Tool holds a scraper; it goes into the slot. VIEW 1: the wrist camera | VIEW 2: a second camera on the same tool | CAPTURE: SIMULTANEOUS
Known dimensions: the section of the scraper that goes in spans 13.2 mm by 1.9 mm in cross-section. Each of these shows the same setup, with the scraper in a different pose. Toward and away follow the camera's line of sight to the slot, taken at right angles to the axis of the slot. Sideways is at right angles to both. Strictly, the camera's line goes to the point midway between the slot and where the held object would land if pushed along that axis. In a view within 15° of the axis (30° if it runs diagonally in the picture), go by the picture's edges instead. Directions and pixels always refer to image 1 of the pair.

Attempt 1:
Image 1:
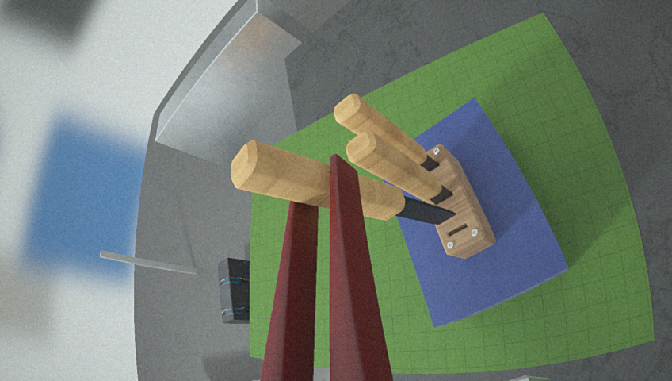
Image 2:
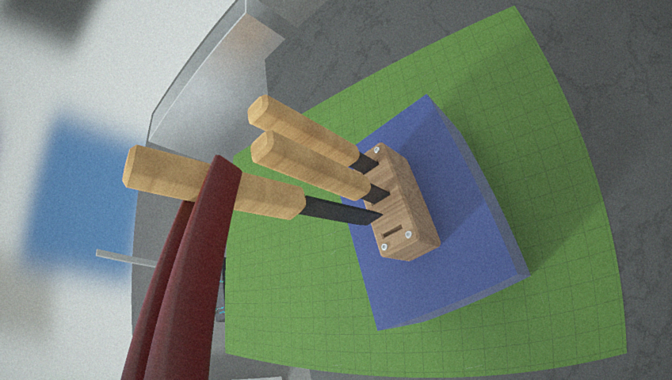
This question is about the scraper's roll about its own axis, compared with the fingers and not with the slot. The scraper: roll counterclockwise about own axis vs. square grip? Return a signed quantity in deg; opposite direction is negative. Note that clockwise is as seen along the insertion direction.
0
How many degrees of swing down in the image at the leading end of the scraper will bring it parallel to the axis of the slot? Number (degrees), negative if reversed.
6
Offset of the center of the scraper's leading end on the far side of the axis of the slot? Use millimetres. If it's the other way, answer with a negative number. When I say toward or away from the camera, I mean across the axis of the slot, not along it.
-0.1
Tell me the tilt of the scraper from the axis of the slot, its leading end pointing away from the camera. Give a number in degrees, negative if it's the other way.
-5
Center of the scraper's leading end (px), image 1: (447, 219)

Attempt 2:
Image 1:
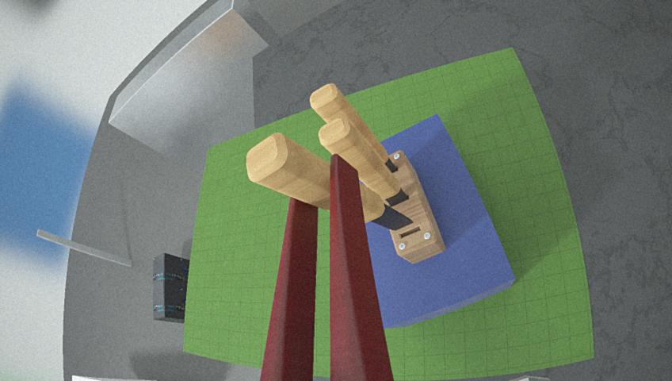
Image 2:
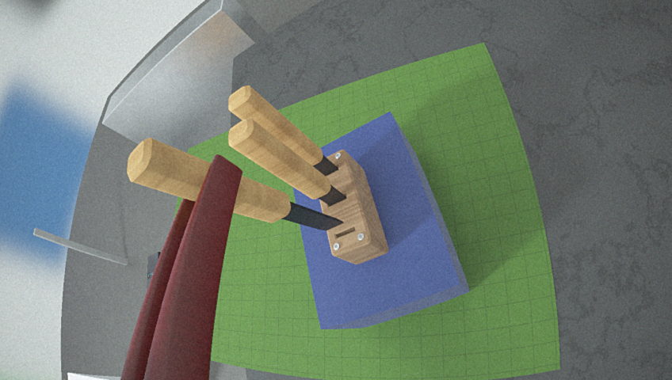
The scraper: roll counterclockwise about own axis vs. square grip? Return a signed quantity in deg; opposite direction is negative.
-1
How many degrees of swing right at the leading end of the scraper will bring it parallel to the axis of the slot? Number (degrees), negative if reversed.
-2
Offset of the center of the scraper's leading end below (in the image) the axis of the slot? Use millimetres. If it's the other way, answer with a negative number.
-0.2
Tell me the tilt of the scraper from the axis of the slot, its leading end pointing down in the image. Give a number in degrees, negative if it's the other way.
-6
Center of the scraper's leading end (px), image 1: (404, 226)
